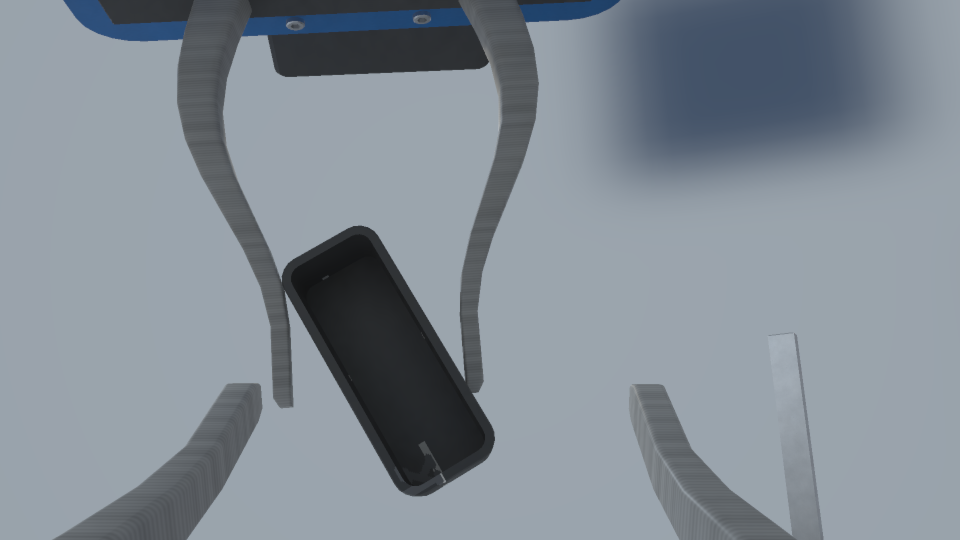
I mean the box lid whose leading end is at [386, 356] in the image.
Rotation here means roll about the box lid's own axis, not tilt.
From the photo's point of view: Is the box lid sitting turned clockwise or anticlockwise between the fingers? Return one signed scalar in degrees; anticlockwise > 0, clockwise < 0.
26
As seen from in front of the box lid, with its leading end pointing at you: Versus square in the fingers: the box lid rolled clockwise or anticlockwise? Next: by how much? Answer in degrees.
26° anticlockwise
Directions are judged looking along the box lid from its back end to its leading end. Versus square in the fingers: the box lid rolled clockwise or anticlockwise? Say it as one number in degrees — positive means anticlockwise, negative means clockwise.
-26
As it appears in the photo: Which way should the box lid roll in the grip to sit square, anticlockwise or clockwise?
Clockwise
